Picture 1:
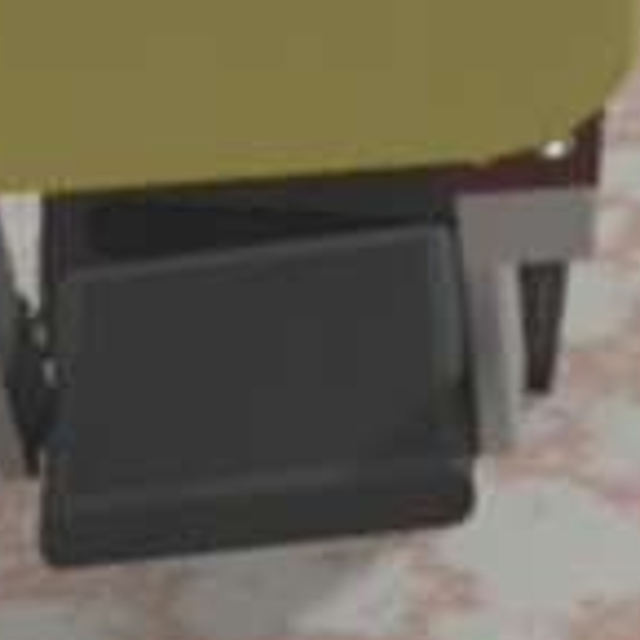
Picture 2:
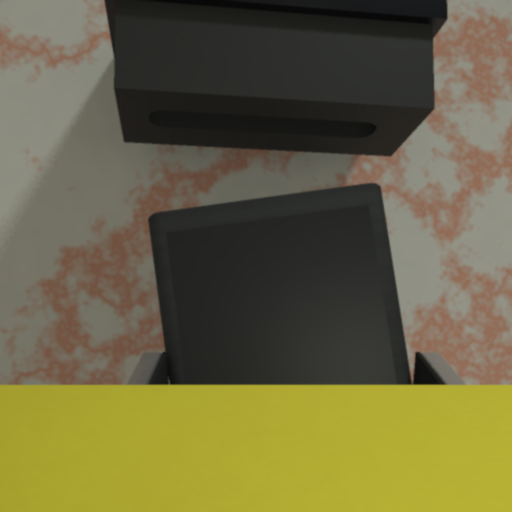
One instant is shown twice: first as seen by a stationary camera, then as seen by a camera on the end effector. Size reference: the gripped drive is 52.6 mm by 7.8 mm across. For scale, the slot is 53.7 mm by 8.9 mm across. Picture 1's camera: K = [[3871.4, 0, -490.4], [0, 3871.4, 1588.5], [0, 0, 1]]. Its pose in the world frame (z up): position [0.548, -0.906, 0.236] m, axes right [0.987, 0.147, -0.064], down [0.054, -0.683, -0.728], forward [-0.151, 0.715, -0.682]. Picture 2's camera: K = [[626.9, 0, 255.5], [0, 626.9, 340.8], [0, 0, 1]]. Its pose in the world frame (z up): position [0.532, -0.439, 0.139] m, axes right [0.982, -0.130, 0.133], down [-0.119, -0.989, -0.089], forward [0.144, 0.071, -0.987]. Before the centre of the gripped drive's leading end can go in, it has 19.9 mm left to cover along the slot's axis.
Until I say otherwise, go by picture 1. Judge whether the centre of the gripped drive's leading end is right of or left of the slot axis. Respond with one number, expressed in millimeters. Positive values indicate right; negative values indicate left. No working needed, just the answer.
-2
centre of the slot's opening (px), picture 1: (278, 240)
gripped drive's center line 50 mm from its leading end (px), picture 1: (254, 447)
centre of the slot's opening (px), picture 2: (264, 124)
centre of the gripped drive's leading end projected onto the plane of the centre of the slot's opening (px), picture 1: (275, 209)
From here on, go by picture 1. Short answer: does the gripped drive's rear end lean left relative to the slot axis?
no
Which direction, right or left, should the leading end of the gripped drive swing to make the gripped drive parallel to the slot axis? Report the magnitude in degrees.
right, 8°
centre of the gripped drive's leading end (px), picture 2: (264, 201)
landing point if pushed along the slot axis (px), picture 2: (263, 116)
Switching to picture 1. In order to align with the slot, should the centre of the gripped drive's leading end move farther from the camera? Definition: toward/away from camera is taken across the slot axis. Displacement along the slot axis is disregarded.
yes
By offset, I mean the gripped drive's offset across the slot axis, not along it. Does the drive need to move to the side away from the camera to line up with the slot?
Yes
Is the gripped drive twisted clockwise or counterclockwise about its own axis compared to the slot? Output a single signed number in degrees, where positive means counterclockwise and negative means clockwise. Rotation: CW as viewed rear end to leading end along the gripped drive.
8
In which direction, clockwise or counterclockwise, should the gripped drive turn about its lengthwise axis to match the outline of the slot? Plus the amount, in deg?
clockwise, 8°
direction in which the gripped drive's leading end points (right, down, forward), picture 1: [0.14, -0.68, 0.72]
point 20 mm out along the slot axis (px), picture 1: (257, 303)
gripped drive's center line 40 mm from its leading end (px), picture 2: (289, 377)
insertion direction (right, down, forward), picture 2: [0.00, -1.00, 0.09]
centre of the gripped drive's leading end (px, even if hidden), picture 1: (254, 272)
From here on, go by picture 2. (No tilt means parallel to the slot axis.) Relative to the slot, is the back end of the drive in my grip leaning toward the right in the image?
Yes
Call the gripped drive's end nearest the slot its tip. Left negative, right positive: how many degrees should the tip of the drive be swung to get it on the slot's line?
8°
